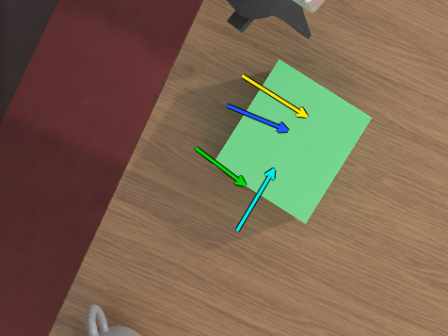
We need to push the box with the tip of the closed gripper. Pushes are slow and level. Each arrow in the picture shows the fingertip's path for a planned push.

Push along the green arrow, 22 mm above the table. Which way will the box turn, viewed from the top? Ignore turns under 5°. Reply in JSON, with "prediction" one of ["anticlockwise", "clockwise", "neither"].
{"prediction": "anticlockwise"}
